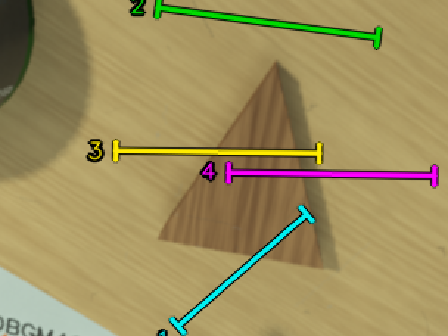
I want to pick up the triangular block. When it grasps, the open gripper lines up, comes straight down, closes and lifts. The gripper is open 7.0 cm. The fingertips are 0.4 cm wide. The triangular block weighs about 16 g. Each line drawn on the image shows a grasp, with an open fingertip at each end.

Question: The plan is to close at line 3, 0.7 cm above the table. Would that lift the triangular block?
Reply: Yes
